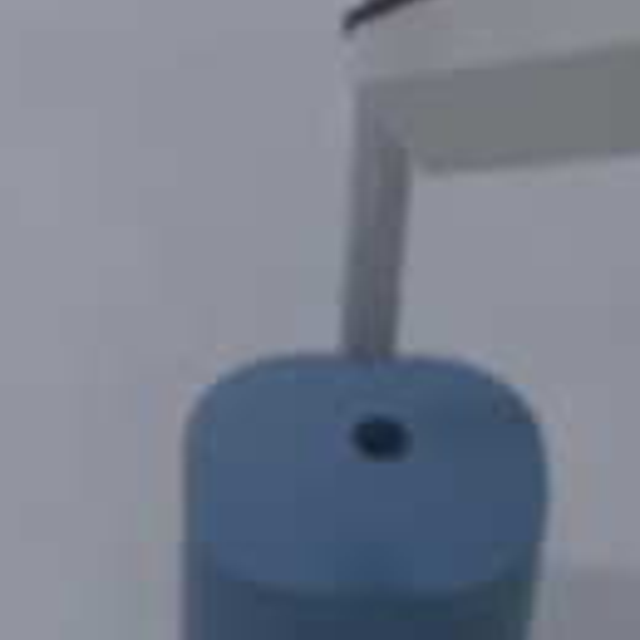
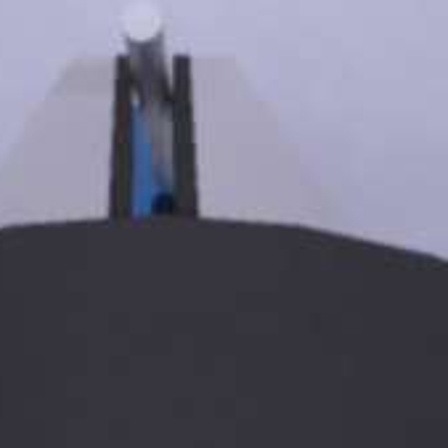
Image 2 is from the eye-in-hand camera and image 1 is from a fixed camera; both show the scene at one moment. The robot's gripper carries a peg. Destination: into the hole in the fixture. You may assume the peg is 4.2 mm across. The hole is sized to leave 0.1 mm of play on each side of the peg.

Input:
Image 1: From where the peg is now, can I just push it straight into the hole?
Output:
Not yet. Tilt the peg's rear end 3° farther from the camera, pivoting on its tip. Move the peg 1.6 mm right. Then slide it straight in.
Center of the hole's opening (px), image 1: (381, 438)
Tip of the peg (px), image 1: (367, 344)
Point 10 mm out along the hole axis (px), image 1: (388, 352)
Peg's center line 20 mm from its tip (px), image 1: (381, 164)
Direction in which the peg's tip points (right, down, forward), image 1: [-0.03, 0.66, 0.75]
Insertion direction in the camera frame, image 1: [-0.04, 0.70, 0.71]
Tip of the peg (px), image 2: (167, 176)
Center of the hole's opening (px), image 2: (165, 207)
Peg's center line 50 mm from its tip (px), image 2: (144, 38)
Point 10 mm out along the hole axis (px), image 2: (165, 188)
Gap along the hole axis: 10.4 mm
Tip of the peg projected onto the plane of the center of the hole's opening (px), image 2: (167, 196)
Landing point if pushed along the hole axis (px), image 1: (360, 434)
